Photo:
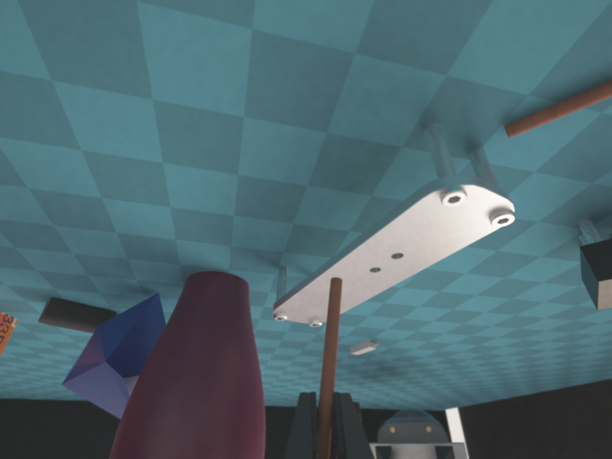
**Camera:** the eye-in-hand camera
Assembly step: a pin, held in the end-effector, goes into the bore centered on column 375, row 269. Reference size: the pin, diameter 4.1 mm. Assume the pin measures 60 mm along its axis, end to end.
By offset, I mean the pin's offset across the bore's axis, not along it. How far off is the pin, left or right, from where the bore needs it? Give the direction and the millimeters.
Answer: 14.0 mm left
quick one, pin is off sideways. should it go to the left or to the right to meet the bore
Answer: to the right
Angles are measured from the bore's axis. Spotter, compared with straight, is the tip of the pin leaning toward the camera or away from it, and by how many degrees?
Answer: Away from the camera, 4°
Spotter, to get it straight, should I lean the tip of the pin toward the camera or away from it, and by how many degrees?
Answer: Toward the camera, 4°
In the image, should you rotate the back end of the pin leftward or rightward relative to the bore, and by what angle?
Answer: Rightward, 7°
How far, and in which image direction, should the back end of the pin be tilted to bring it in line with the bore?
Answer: 7° to the right
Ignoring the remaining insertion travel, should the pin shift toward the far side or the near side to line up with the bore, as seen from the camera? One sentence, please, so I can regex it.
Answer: It should shift toward the far side.
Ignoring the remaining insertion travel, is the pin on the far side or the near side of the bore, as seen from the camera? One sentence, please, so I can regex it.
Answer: It is on the near side.
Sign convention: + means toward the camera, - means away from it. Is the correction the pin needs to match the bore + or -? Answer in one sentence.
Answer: The correction is -.
